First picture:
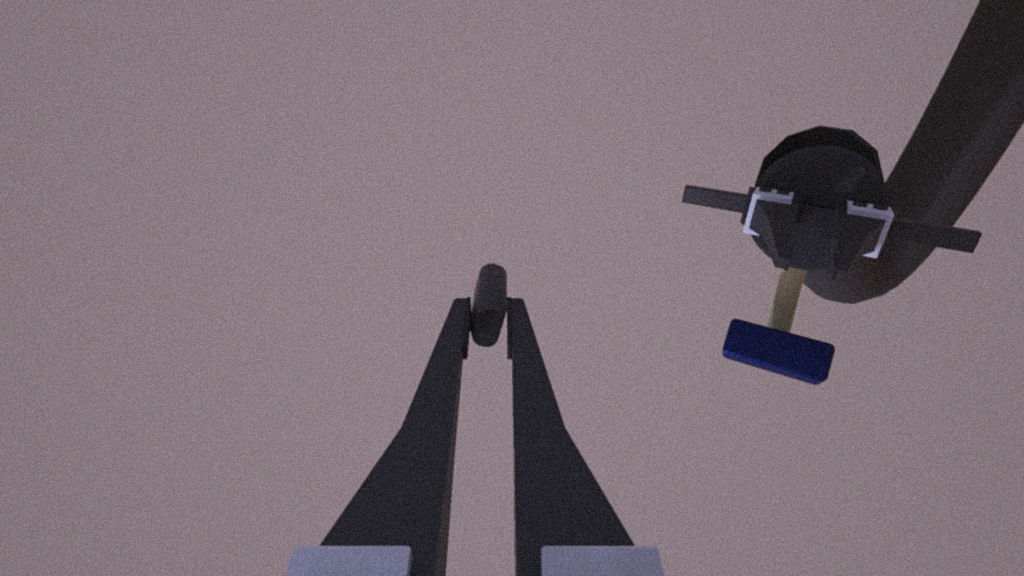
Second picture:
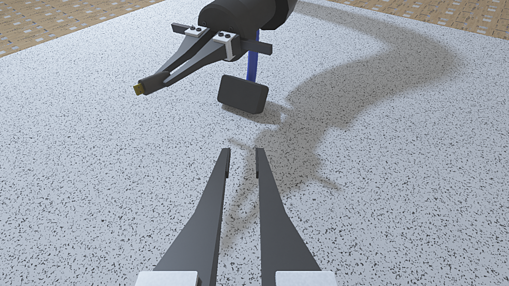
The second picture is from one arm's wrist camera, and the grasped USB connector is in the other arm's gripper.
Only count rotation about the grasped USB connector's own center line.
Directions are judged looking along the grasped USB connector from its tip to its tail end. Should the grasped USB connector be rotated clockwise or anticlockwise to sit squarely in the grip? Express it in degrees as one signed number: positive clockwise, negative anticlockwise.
+15

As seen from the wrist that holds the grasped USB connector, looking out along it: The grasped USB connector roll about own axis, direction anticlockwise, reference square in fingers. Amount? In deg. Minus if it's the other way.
-15

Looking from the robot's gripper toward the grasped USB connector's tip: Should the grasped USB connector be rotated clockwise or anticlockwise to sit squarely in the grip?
anticlockwise

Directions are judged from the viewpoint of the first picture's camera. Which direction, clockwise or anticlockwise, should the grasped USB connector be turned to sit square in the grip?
anticlockwise

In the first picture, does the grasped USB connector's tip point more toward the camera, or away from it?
away
